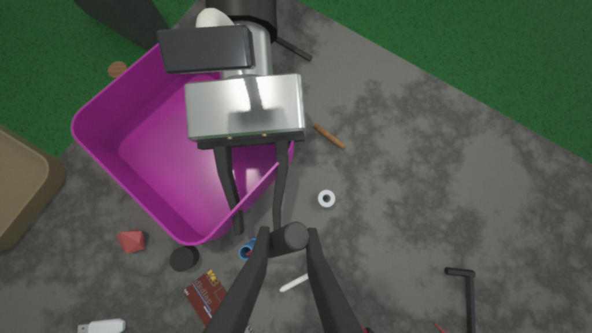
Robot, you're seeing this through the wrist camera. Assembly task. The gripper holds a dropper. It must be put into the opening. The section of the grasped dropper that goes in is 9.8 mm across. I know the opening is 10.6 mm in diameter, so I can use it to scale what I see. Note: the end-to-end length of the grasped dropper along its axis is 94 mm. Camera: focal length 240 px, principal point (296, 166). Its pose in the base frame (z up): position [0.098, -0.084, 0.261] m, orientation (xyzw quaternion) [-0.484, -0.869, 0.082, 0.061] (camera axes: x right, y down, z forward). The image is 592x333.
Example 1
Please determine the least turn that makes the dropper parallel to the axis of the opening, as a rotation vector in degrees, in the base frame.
[16, 26, 0]
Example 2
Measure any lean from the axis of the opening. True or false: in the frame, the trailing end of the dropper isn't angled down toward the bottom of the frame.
True
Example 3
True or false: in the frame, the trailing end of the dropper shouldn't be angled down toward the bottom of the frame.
False
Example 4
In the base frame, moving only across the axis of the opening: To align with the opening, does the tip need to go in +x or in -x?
+x
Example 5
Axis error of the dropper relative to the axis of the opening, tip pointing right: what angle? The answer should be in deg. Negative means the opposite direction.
-27
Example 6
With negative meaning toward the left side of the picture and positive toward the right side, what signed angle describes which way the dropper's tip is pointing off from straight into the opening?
-27°
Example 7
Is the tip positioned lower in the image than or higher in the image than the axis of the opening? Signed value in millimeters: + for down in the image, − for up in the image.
-0.2
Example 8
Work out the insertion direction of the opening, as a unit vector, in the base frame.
[0.00, 0.00, -1.00]
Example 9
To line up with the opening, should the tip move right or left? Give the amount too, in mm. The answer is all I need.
3.1 mm left
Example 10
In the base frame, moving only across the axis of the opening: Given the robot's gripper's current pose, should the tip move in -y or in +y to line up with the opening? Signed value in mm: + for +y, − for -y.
-2.5
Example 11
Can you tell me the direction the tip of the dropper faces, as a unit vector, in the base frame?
[0.44, -0.26, -0.86]
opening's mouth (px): (245, 252)
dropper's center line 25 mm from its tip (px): (256, 250)
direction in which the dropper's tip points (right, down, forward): [-0.48, 0.40, 0.78]
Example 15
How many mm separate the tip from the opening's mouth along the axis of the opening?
Unclear from nearly end-on: probably 0 to 14 mm. A look from the side would settle it.
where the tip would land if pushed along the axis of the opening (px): (249, 252)
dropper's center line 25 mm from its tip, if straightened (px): (241, 259)
